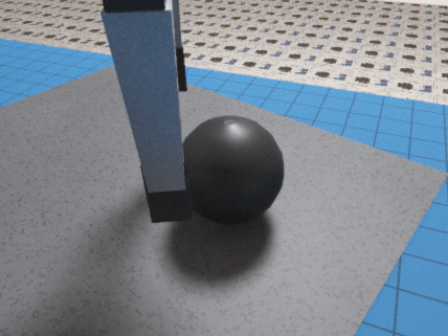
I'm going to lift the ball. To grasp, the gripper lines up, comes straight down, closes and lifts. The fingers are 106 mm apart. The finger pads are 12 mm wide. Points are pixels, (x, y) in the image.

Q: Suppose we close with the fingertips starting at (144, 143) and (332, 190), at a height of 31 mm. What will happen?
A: It's held firmly, and lifts cleanly.
